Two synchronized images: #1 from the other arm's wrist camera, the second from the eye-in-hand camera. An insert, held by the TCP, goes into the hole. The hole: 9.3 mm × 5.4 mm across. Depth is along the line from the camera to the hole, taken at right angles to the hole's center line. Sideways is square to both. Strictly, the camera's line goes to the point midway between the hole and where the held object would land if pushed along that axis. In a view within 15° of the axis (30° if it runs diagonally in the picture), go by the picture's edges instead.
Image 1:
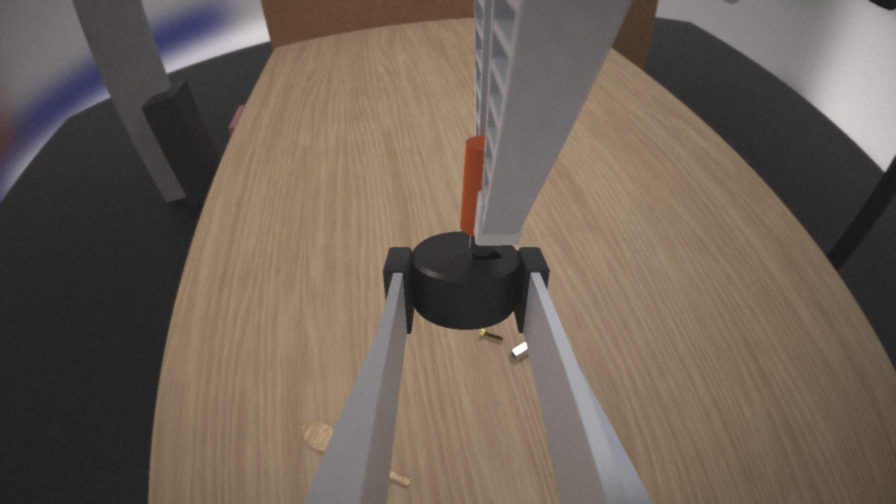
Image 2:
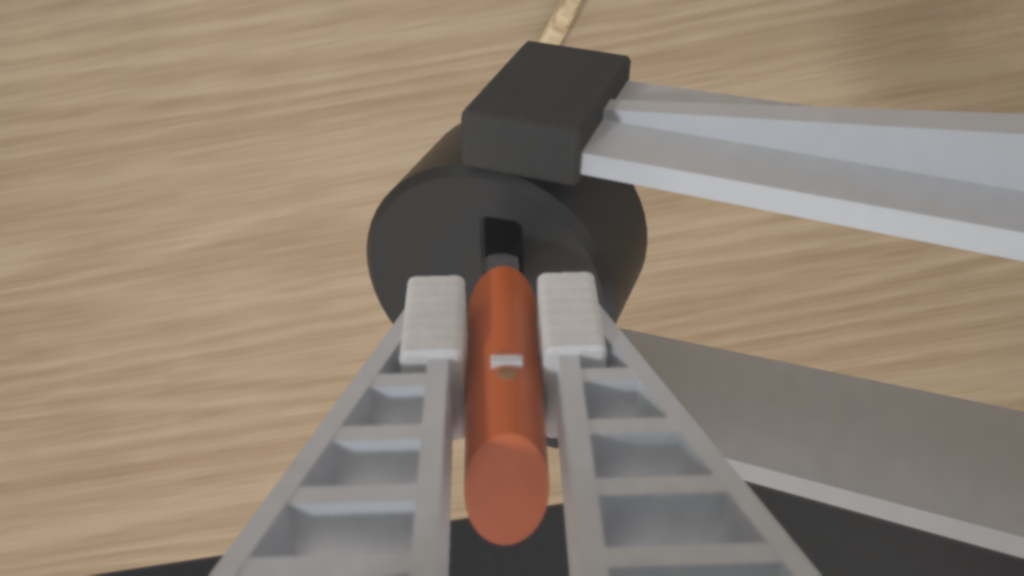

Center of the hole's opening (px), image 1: (487, 255)
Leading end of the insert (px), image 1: (480, 253)
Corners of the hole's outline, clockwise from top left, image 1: (472, 251), (499, 251), (501, 258), (474, 259)
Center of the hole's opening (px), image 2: (501, 250)
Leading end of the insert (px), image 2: (500, 266)
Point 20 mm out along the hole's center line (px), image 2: (443, 333)
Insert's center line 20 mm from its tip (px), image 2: (503, 353)
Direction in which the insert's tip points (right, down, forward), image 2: [-0.02, -0.55, 0.84]
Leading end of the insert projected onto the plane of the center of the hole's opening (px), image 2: (502, 264)
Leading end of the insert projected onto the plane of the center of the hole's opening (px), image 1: (480, 255)
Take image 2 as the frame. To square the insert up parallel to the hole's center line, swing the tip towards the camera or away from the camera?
Towards
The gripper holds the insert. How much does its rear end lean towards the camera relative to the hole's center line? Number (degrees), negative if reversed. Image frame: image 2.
12
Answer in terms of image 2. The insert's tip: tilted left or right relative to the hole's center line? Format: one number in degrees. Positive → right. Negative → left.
-18
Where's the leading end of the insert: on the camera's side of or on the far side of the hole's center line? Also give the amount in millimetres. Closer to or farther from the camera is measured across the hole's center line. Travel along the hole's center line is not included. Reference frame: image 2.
1.9 mm to the far side
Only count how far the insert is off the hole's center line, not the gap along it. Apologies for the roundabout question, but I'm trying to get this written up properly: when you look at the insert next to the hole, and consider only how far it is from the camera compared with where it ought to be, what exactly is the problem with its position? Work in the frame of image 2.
It's too far from the camera
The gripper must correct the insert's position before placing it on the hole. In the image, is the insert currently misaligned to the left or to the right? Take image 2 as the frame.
To the right
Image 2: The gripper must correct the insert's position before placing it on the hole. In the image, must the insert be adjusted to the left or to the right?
To the left
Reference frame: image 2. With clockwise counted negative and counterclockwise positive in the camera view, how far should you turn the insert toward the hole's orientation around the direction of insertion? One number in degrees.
+3°
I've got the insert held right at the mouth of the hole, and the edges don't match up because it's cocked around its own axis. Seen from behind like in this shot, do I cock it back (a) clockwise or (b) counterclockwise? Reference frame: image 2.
b
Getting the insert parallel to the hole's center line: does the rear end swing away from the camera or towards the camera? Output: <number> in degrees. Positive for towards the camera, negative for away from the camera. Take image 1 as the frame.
-21
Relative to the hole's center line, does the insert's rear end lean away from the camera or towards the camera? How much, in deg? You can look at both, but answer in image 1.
21° towards
